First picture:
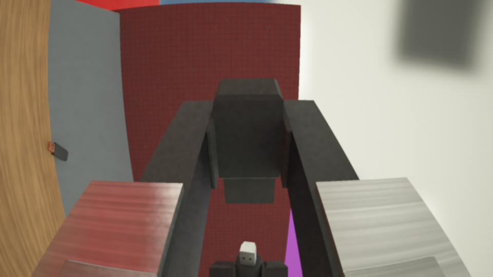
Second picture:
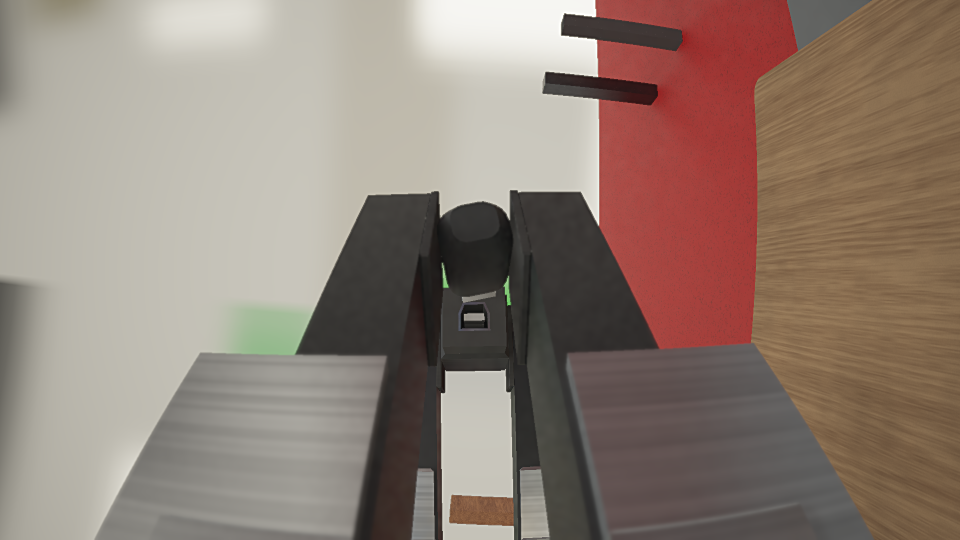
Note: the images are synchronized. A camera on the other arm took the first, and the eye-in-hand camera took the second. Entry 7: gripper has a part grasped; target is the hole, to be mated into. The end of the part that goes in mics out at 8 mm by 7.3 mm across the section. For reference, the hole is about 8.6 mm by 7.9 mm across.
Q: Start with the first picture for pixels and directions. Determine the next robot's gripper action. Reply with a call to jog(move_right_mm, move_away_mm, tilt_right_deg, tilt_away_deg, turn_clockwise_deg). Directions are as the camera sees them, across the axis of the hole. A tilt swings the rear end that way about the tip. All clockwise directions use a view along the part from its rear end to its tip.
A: jog(0.8, 1.7, 0, 0, 11)
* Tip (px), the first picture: x=248, y=246
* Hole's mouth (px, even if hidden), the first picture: x=249, y=189
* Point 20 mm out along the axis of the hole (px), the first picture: x=249, y=220
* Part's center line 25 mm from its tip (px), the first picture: x=248, y=272
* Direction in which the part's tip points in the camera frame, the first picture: [-0.02, -0.88, -0.48]
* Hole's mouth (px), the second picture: x=474, y=316
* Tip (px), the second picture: x=476, y=285
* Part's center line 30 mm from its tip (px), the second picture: x=475, y=239
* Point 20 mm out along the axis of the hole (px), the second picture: x=473, y=299
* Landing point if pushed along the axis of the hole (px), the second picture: x=476, y=321
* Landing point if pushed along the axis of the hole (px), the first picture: x=247, y=191
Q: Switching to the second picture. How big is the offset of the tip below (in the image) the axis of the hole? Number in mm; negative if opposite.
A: 1.7
